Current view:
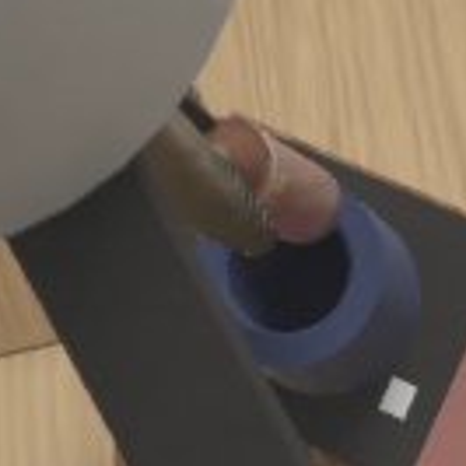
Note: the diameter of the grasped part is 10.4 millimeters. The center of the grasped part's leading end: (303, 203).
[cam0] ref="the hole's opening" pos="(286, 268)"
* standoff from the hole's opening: 10 mm
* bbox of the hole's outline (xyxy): [225, 206, 348, 331]
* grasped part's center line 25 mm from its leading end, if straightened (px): (259, 166)
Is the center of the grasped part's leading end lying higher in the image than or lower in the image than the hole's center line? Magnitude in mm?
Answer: higher, 7 mm
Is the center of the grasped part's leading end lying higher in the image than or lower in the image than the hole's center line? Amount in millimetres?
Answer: higher, 7 mm
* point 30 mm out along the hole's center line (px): (234, 228)
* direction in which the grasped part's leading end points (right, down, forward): [0.05, 0.17, 0.98]
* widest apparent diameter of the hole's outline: 127 px
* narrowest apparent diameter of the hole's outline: 120 px
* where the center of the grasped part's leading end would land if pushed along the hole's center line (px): (318, 217)
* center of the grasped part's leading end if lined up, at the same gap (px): (270, 255)
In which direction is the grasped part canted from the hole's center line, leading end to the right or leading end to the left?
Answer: left
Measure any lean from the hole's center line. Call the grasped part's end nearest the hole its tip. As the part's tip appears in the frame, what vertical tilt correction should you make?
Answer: Tip tilted down
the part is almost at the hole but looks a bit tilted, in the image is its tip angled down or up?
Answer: its tip is angled up.
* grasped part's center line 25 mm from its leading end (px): (284, 194)
